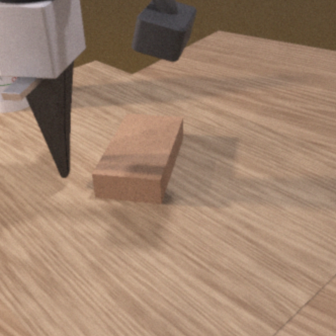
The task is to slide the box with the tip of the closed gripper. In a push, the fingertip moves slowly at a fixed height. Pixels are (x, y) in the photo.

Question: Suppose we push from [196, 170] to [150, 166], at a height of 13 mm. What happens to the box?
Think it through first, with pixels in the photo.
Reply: In the photo, it goes mostly left.
The center of mass is at [142, 154].
The push's line passes below the center of mass.
Pushing left, below the center of mass, turns it clockwise.
Answer: It slides, and turns clockwise by about 15° (seen from above).
